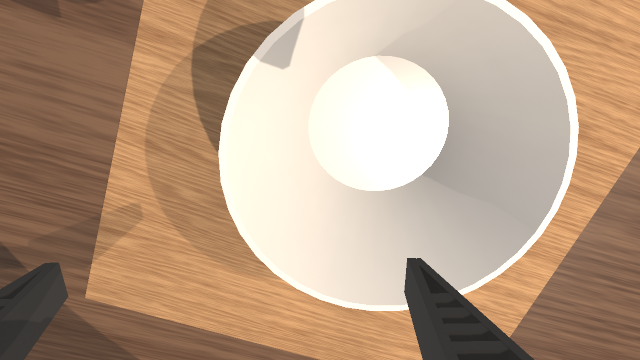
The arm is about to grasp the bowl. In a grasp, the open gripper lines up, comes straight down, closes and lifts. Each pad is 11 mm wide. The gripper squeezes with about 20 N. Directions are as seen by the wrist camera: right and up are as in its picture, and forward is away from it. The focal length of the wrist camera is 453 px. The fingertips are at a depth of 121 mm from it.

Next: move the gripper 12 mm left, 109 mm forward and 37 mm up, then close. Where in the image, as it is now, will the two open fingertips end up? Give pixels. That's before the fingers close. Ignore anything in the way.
(162, 158) and (341, 157)

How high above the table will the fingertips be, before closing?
41 mm

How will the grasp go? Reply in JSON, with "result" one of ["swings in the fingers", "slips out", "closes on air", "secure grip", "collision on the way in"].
{"result": "swings in the fingers"}

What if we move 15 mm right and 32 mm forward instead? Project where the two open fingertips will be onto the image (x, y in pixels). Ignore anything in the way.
(161, 258) and (431, 255)

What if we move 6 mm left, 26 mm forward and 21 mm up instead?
(89, 196) and (371, 193)

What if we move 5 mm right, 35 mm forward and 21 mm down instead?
(134, 318) and (400, 314)

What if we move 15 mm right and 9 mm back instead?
(102, 288) and (472, 283)

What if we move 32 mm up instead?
(63, 157) and (405, 154)
